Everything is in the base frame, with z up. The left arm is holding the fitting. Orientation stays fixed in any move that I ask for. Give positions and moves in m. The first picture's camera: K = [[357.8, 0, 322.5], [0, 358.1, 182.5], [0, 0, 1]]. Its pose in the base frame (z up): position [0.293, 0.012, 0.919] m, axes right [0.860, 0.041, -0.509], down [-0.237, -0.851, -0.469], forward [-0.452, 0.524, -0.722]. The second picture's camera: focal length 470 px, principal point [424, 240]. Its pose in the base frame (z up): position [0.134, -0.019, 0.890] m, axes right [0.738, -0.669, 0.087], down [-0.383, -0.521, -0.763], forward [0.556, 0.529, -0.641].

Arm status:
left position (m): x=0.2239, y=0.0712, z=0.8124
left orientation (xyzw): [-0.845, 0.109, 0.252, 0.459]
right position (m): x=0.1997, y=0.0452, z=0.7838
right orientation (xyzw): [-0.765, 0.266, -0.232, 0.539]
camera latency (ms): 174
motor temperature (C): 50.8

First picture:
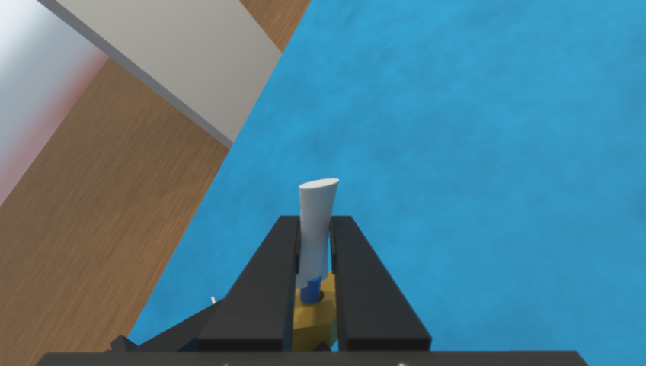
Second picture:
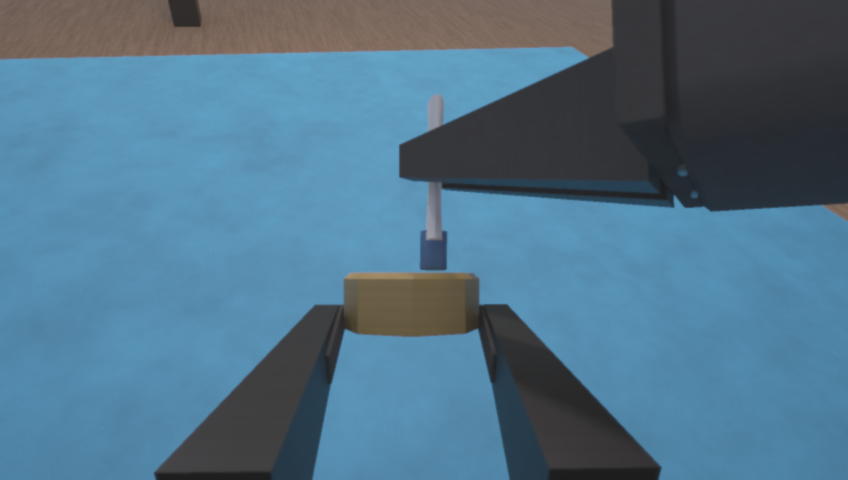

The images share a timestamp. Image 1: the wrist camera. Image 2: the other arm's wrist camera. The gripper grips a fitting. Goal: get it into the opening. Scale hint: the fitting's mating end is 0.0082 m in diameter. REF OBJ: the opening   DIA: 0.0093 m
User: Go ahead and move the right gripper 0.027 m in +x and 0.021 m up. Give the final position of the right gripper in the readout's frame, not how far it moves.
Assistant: x=0.2267, y=0.0452, z=0.8048
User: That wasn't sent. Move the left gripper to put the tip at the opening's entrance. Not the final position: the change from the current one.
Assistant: x=0.0001, y=0.0016, z=-0.0026
